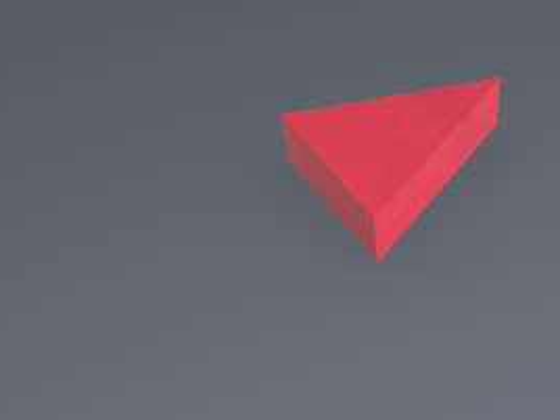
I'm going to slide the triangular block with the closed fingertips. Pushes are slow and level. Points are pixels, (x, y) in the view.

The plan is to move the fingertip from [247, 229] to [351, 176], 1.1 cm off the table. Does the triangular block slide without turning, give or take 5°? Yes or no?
Yes
